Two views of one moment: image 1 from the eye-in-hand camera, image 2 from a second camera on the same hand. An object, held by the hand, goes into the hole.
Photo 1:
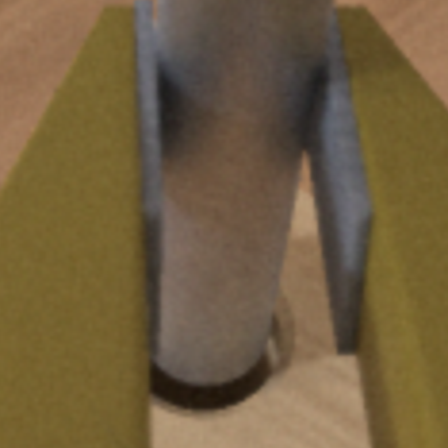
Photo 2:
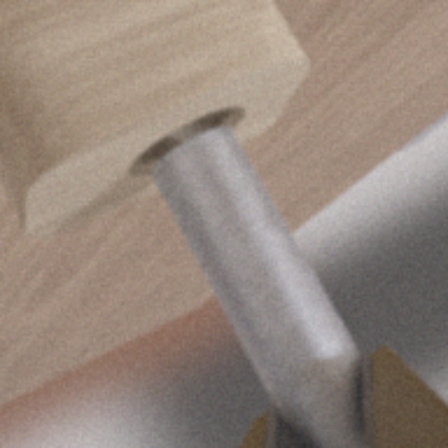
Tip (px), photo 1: (204, 323)
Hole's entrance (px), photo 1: (201, 329)
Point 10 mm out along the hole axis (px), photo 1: (207, 283)
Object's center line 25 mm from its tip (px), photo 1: (220, 196)
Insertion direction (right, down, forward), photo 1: [-0.01, 0.51, 0.86]
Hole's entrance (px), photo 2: (187, 142)
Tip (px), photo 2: (191, 151)
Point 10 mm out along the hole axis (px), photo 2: (222, 206)
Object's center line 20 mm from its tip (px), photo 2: (264, 283)
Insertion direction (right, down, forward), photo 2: [-0.48, -0.83, 0.28]
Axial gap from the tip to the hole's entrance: 1.4 mm
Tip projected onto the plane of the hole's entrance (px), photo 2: (186, 142)
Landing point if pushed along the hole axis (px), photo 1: (203, 329)
